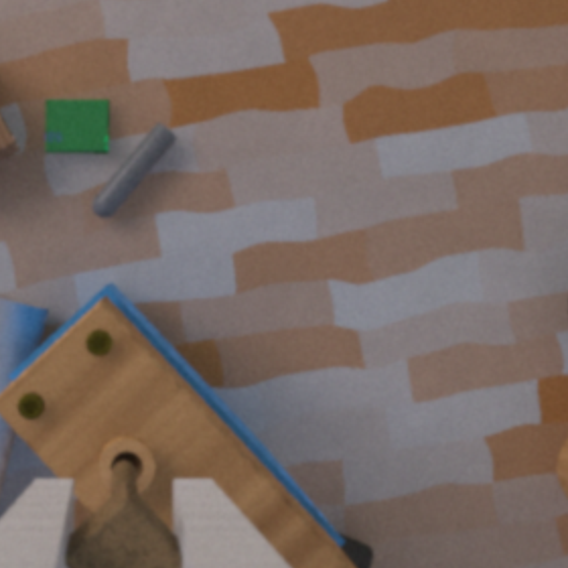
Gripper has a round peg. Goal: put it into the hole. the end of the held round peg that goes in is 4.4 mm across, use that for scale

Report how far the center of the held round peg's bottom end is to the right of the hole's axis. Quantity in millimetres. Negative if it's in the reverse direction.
-1
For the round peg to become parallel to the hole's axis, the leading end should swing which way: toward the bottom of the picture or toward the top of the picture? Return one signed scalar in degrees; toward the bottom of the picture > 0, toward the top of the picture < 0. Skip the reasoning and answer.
0
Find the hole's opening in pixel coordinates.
(126, 467)
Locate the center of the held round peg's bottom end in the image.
(123, 473)
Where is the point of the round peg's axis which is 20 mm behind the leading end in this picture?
(124, 501)
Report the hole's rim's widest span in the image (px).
32
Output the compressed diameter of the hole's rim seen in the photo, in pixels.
32
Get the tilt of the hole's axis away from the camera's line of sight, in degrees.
12
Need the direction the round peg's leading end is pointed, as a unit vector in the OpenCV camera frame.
[0.00, 0.01, 1.00]
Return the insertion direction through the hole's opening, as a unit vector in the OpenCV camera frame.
[0.00, 0.01, 1.00]
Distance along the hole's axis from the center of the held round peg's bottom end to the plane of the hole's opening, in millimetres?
Hard to tell from nearly end-on: probably 1 to 18 mm. A side view would settle it.
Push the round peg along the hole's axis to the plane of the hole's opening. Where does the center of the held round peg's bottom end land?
(123, 468)
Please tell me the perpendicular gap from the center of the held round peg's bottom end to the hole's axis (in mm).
1
